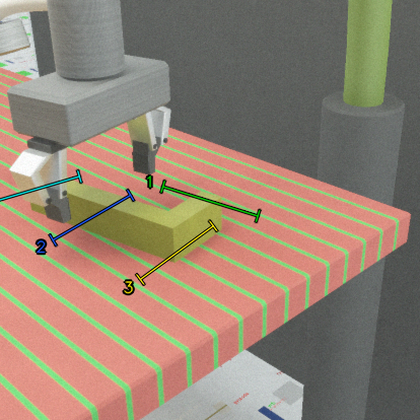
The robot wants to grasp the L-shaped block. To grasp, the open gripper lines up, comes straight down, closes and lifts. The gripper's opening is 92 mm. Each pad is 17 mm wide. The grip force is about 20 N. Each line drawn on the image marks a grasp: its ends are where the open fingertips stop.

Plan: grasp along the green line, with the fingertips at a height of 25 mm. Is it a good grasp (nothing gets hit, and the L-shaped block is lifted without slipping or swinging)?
Yes.
